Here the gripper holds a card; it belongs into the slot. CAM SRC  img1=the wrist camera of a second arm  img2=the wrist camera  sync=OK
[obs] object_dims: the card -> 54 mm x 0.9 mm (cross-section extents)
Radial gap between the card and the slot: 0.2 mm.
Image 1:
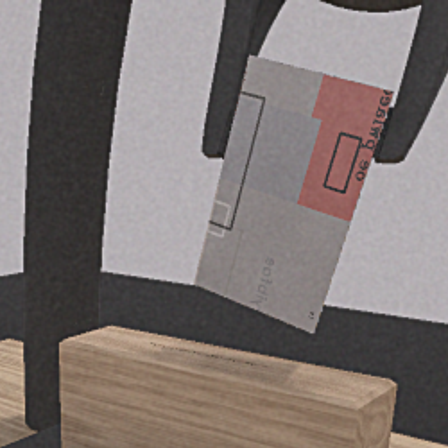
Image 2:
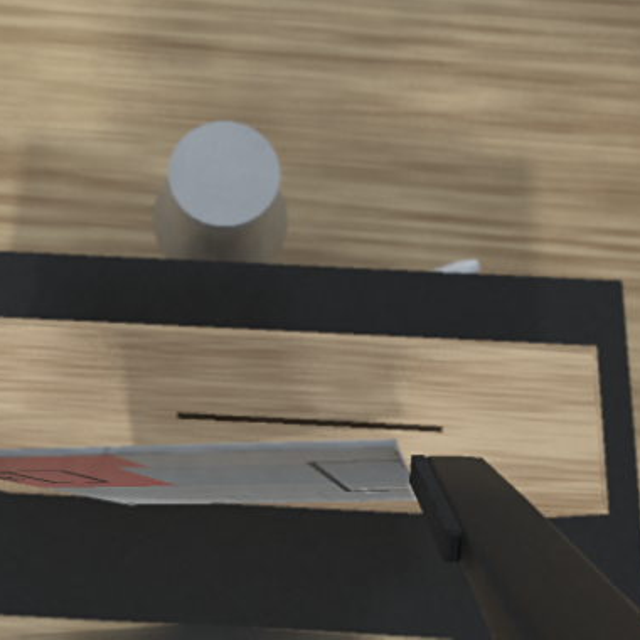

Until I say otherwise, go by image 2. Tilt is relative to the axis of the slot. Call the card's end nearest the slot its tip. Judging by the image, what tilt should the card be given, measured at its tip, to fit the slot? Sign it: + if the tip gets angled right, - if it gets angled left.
-14°
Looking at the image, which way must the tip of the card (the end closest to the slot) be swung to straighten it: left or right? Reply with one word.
left
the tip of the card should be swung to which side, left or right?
left
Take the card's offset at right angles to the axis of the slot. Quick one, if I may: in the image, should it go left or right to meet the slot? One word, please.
right
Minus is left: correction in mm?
10.0 mm
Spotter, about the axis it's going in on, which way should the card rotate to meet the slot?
Clockwise
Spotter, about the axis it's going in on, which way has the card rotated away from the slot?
Counterclockwise
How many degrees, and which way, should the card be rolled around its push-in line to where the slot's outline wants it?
3° clockwise.
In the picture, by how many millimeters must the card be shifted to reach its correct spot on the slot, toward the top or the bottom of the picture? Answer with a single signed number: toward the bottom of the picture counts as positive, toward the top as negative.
-16.0 mm
